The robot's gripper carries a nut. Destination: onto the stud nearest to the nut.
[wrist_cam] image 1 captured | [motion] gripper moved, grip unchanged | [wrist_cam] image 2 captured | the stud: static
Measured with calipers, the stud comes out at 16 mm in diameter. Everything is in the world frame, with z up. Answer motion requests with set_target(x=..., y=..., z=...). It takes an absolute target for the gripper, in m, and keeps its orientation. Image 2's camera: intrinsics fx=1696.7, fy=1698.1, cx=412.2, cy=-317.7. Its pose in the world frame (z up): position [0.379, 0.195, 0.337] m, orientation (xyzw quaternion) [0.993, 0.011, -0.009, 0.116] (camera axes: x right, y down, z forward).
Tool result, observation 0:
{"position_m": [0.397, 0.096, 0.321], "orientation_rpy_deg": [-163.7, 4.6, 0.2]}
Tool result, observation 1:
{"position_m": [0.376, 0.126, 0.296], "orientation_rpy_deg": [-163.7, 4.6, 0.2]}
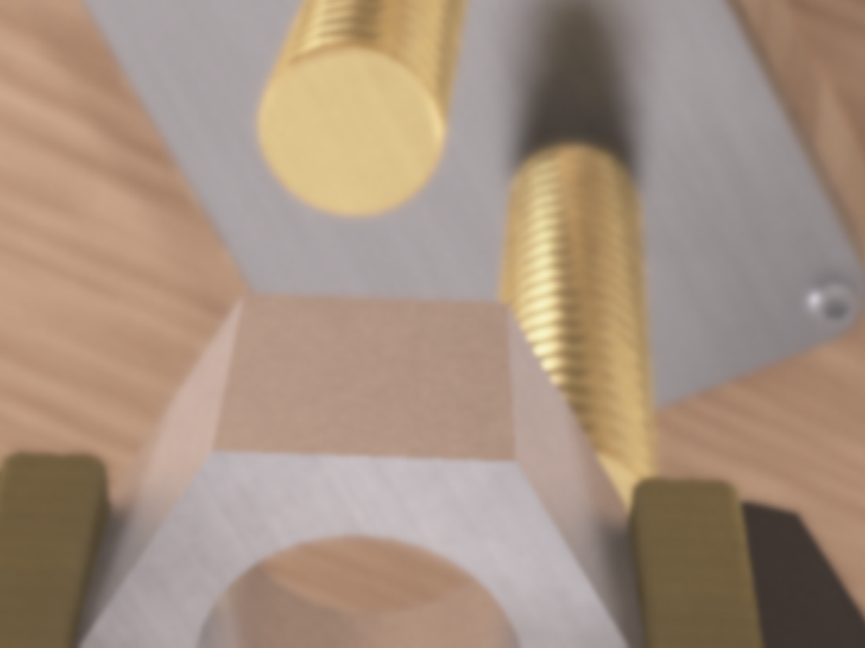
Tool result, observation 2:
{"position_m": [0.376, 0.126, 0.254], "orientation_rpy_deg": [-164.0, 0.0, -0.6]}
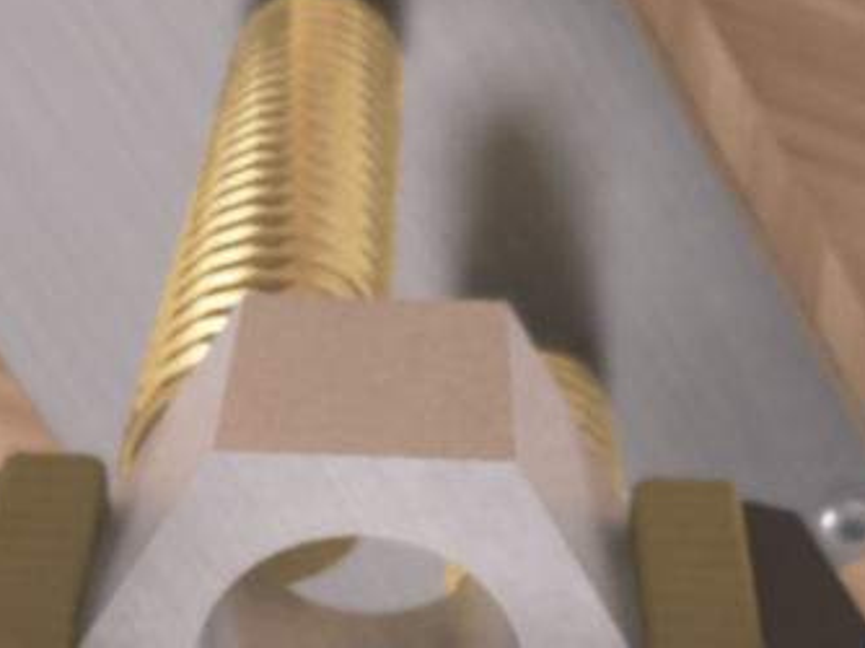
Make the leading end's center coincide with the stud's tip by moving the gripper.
set_target(x=0.369, y=0.125, z=0.253)
